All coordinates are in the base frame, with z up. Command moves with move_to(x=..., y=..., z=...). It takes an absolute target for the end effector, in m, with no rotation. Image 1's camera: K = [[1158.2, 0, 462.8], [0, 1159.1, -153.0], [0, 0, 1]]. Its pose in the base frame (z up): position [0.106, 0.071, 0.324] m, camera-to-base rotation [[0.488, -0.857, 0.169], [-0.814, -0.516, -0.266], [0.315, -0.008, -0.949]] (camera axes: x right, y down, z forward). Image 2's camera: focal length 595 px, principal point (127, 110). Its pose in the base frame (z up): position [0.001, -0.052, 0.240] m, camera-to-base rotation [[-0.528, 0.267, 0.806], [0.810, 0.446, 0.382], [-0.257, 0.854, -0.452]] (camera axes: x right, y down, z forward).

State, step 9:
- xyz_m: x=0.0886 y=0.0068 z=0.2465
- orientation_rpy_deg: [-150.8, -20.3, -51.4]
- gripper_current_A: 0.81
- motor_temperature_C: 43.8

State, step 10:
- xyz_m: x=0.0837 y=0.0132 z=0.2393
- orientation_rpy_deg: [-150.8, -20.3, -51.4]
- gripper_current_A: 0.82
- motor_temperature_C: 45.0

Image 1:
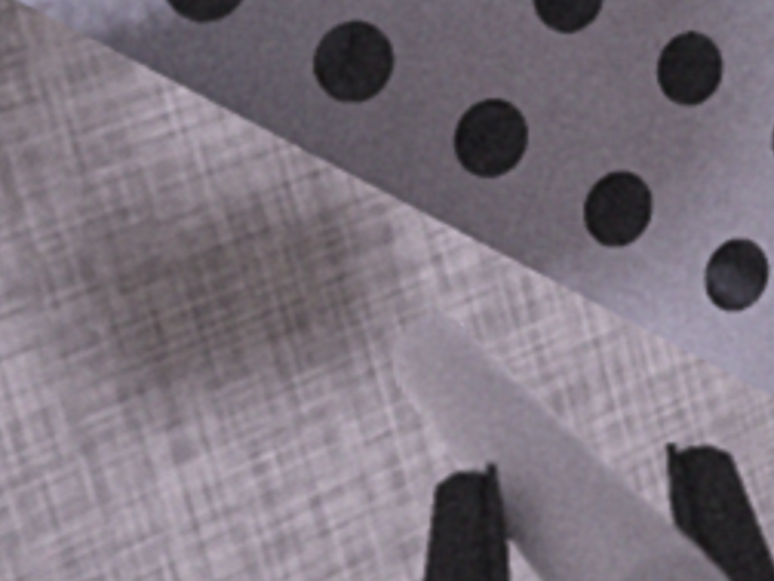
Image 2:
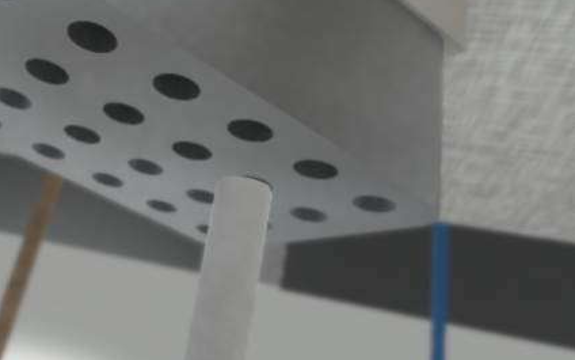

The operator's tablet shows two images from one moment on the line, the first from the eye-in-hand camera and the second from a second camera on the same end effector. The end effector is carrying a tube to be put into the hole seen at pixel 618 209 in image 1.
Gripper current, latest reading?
0.82 A
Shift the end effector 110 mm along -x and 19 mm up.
move_to(x=-0.0263, y=0.0132, z=0.2583)
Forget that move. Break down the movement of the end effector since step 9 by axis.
x=-0.0049 y=0.0064 z=-0.0072
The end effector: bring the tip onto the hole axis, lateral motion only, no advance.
move_to(x=0.1068, y=-0.0143, z=0.2393)
